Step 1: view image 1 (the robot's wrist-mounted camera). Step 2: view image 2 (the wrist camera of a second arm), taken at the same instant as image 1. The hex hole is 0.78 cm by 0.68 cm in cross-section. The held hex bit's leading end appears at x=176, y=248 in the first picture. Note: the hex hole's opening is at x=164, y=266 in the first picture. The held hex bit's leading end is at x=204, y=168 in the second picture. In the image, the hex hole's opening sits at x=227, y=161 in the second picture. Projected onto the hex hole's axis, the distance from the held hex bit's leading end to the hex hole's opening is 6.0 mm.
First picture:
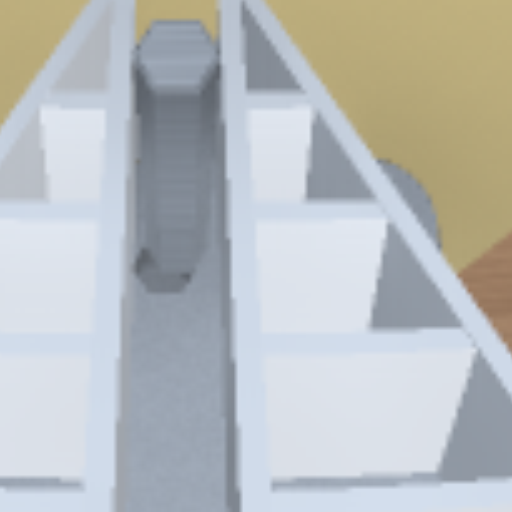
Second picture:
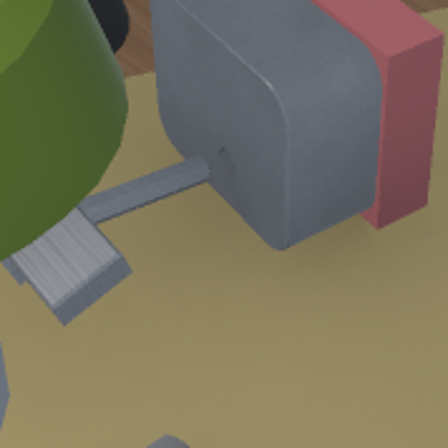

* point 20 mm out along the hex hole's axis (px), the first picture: x=173, y=198
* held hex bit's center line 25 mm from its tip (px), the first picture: x=176, y=182
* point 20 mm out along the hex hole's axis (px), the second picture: x=155, y=193
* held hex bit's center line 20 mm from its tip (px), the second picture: x=133, y=195
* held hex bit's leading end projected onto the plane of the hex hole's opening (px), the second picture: x=225, y=158
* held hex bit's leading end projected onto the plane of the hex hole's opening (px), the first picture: x=173, y=266
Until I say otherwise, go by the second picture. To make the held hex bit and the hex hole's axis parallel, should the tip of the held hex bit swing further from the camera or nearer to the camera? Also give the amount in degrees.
8° nearer
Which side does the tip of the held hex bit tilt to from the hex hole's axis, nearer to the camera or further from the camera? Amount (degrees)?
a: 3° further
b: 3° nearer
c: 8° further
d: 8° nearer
c
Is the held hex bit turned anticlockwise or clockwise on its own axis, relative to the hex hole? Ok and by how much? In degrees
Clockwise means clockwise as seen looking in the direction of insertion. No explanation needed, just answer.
3° clockwise
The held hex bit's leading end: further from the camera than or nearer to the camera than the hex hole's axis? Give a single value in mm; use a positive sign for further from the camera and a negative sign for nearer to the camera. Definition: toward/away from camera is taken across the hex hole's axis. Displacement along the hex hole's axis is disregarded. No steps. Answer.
1
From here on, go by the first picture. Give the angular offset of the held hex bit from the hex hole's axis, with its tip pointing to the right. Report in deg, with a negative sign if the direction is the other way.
2
